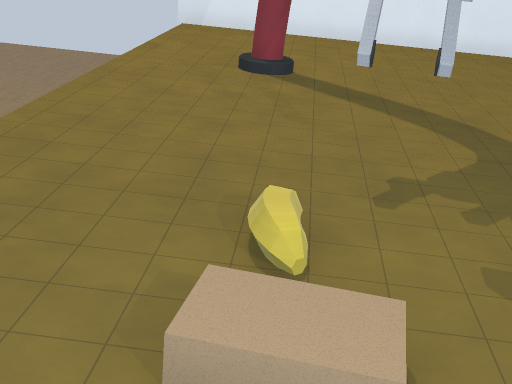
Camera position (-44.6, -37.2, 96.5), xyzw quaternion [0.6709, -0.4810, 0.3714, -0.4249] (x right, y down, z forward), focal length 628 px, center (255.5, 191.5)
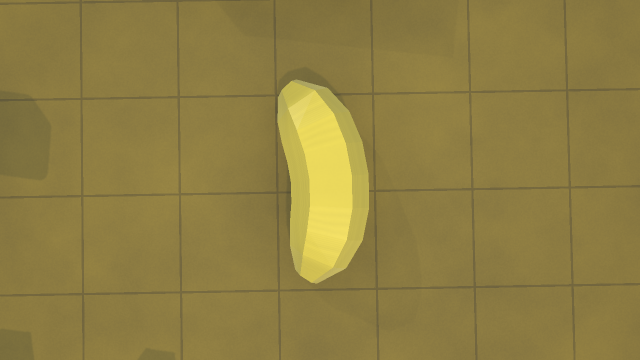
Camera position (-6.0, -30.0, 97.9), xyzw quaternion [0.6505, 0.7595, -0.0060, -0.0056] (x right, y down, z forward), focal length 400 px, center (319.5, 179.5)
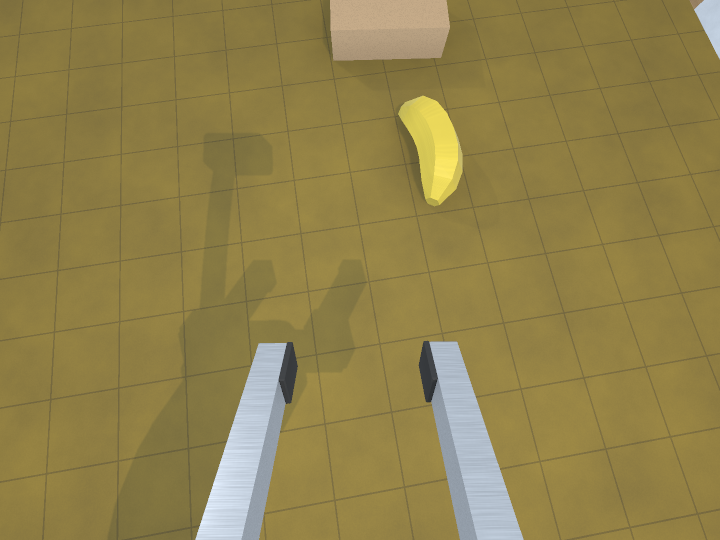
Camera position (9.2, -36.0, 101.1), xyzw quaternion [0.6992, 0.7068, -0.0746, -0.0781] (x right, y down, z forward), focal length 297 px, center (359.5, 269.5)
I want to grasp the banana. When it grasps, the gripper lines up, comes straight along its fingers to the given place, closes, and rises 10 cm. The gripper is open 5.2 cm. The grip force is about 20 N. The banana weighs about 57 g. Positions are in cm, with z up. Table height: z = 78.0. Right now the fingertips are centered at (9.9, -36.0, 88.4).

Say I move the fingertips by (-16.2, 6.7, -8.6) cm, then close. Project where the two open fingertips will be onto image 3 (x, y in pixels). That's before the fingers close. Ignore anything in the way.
(410, 142) and (473, 142)

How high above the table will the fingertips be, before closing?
1.7 cm

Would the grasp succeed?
Yes

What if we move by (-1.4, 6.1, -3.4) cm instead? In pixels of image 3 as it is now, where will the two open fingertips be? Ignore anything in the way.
(424, 324) and (520, 323)

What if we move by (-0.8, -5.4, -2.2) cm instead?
(195, 332) and (301, 332)
